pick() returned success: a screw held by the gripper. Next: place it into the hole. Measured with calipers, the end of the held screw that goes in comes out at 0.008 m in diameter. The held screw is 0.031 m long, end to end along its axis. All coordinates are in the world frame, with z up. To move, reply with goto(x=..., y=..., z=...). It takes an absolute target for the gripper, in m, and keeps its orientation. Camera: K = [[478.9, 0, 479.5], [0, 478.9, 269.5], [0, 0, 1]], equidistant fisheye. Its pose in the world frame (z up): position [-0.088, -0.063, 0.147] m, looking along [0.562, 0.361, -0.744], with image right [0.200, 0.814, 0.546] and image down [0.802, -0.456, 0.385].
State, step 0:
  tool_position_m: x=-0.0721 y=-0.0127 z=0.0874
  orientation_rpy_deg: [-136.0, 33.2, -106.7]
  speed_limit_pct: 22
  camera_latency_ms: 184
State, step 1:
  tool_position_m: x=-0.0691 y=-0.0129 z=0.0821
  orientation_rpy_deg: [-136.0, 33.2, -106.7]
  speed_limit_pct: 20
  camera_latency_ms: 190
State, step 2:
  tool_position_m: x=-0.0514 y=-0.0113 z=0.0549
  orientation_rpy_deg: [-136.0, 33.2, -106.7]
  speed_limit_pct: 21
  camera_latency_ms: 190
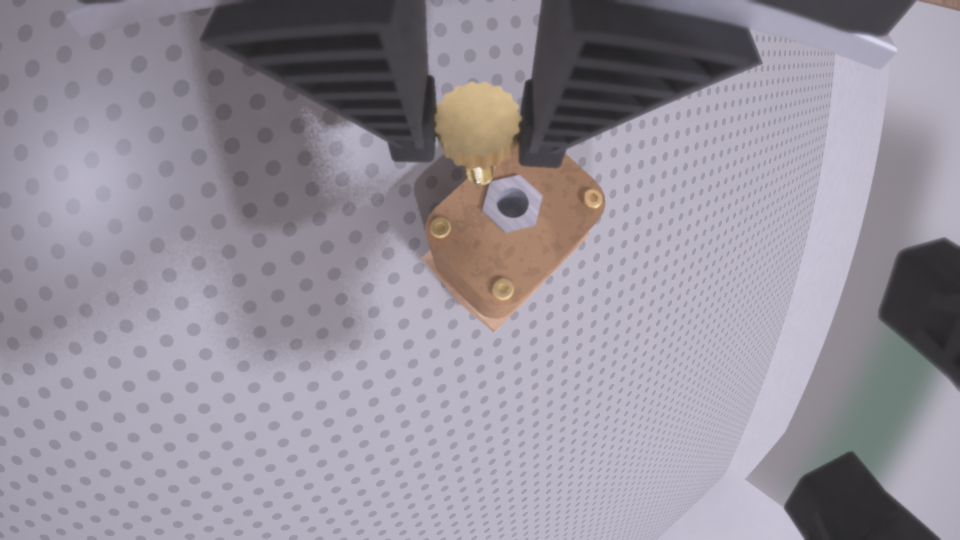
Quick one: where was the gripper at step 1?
x=-0.0691 y=-0.0129 z=0.0821
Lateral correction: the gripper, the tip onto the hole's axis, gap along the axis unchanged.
goto(x=-0.0442, y=-0.0077, z=0.0638)
